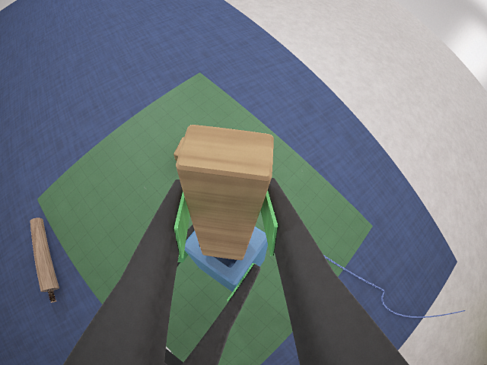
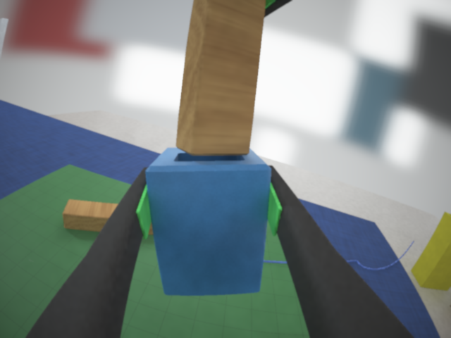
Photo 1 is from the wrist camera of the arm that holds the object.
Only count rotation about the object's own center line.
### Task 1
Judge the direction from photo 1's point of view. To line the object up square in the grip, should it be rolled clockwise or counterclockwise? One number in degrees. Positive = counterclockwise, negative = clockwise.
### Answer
9

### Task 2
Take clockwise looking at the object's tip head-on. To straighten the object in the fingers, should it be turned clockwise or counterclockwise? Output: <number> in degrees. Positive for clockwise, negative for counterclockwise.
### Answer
9

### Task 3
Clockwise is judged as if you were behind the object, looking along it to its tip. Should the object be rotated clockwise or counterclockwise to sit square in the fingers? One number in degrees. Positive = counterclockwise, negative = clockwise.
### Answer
9
